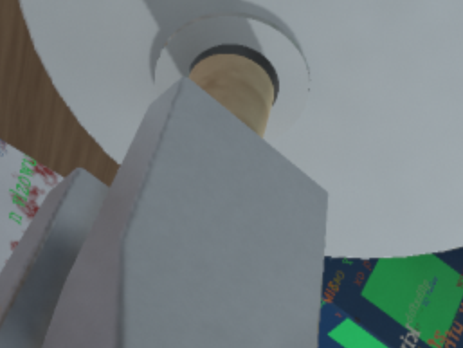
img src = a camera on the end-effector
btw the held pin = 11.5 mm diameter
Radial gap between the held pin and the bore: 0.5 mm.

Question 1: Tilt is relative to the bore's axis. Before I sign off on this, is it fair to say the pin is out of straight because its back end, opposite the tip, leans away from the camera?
Yes
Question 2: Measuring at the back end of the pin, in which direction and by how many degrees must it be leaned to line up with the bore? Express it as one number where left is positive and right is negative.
-4°
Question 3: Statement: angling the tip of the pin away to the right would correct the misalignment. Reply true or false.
false
